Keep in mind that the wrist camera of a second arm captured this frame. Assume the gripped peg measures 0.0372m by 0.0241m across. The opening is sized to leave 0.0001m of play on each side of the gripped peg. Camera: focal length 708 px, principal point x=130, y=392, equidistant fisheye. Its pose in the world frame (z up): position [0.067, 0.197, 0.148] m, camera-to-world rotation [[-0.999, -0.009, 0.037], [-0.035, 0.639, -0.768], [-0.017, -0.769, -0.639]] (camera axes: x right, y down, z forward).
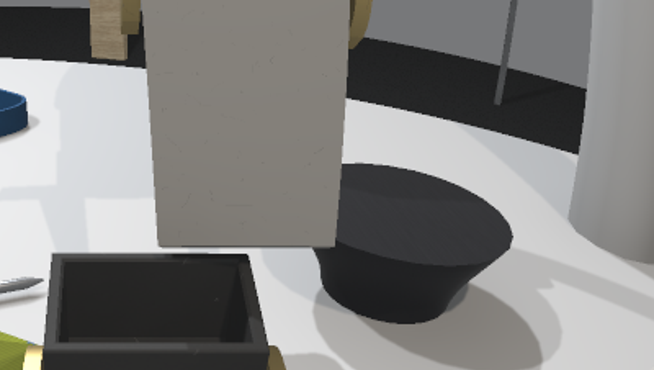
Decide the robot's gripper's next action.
Tilt the gripped peg's back end 7° to the right and 8° toward the viewer, pivoting on its tip. Turn it 6° anticlockwise, as seen from its back end. Move the gripped peg 17 mm to the left and 24 mm toward the viewer. Then guide it straight in.
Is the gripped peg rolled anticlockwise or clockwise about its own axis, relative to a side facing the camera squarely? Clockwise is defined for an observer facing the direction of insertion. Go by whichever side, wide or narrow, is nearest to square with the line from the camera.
Anticlockwise
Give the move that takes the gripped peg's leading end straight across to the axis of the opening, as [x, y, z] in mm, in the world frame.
[19.7, 21.8, -2.9]
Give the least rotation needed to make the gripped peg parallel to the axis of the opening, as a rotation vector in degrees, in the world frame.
[-9, -6, 1]
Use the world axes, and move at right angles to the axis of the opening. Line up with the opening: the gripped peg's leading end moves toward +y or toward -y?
+y
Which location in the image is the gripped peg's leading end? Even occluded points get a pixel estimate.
x=243, y=224
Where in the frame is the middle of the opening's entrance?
x=154, y=297
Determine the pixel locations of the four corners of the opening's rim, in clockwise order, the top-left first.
x=64, y=259, x=237, y=260, x=253, y=340, x=58, y=340
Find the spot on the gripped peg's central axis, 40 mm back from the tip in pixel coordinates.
x=243, y=49
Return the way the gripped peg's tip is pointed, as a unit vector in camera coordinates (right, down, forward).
[0.07, 0.76, 0.65]
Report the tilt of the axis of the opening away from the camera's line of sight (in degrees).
48°
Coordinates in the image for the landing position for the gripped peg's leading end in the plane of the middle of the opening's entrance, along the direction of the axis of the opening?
x=241, y=236
